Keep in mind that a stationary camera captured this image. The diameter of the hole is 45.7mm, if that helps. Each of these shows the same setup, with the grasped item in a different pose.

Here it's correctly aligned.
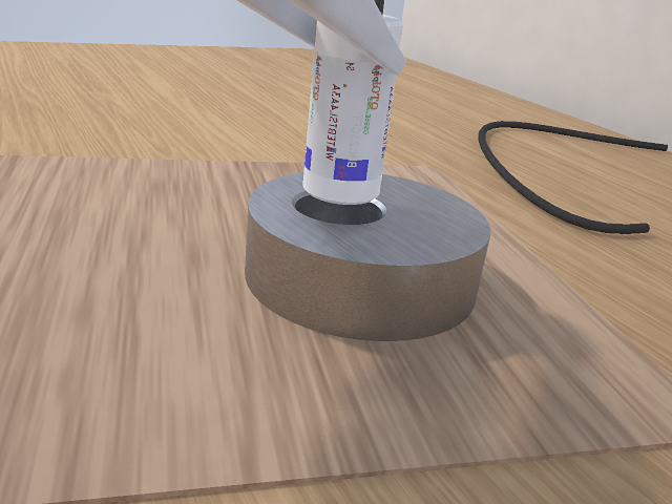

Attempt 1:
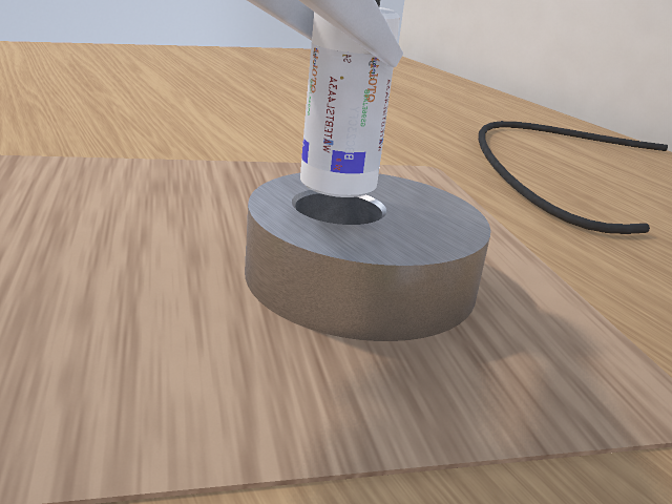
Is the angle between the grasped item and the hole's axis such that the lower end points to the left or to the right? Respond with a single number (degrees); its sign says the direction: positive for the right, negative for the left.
0.0
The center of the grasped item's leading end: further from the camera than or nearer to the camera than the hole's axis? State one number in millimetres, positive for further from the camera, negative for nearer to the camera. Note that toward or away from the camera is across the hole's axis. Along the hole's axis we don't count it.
1.9
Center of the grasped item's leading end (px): [338, 184]
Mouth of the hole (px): [339, 205]
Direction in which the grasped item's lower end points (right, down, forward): [-0.10, 0.90, 0.43]
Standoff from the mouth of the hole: 10.6 mm

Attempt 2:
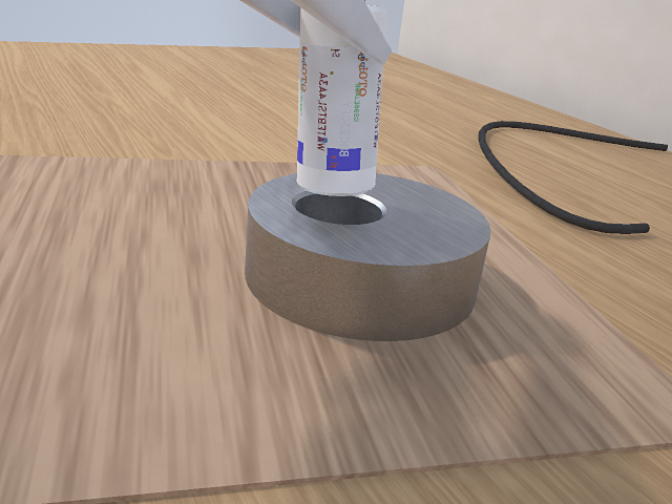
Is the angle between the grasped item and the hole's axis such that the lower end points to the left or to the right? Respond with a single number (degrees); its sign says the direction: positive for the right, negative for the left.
3.6
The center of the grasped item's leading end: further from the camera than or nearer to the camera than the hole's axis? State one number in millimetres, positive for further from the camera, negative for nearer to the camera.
-3.4
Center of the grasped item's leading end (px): [335, 186]
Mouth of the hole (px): [339, 205]
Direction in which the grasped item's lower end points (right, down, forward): [-0.04, 0.93, 0.36]
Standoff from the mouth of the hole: 11.6 mm

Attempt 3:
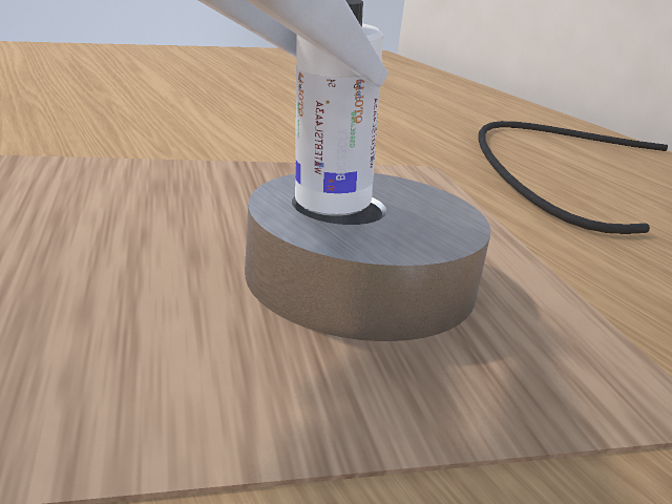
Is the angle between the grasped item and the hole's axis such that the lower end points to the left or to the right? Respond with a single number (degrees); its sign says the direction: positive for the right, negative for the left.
3.6
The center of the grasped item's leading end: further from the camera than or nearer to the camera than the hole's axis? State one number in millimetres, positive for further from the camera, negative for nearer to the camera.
1.3
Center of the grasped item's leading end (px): [333, 200]
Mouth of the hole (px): [339, 205]
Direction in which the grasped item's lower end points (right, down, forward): [-0.04, 0.87, 0.49]
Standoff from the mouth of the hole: 1.8 mm

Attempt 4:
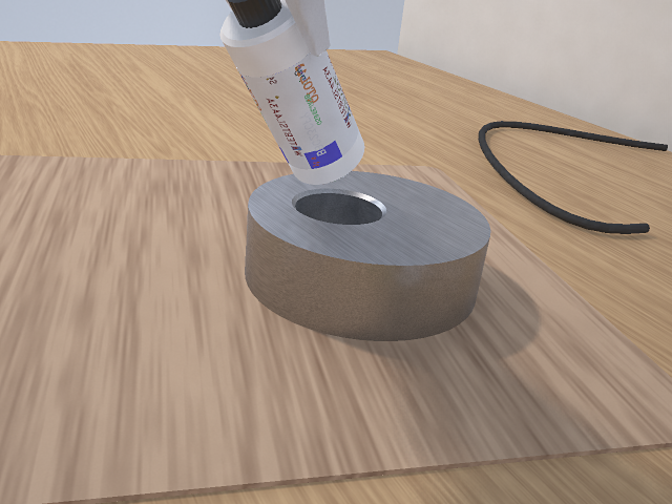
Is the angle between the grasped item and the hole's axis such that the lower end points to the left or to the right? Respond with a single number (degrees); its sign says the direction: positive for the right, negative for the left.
23.7
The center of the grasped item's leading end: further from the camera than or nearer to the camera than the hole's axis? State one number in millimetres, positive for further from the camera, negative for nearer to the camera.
8.2
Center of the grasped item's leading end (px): [329, 159]
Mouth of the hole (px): [339, 205]
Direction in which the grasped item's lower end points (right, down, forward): [0.33, 0.61, 0.72]
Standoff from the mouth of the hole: 21.8 mm

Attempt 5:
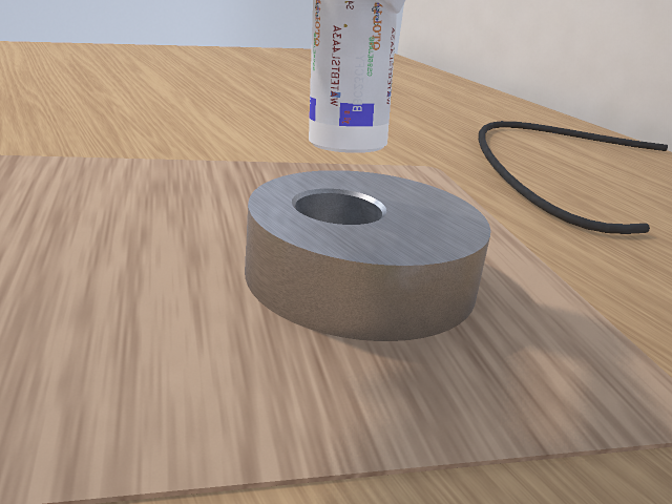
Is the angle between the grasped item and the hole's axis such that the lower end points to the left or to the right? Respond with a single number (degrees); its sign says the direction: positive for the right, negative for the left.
3.5
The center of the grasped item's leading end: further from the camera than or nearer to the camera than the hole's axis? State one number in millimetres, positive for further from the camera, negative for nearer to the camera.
4.2
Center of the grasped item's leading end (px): [347, 144]
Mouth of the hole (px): [339, 205]
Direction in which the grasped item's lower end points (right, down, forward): [-0.05, 0.93, 0.36]
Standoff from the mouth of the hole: 31.5 mm

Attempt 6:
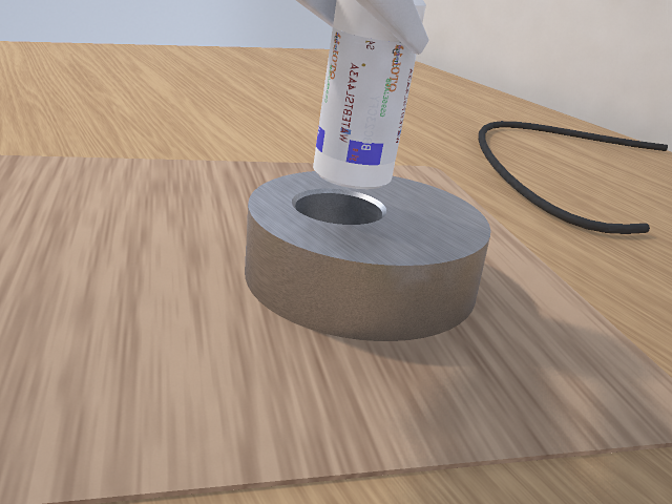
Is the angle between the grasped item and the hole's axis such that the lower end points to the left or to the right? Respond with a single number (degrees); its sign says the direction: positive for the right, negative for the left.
-2.6
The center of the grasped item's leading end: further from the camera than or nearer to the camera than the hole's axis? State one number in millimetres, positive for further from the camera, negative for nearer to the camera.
-5.6
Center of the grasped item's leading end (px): [351, 175]
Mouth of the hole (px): [339, 205]
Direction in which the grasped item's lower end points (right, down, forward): [-0.15, 0.89, 0.44]
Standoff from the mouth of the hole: 18.9 mm
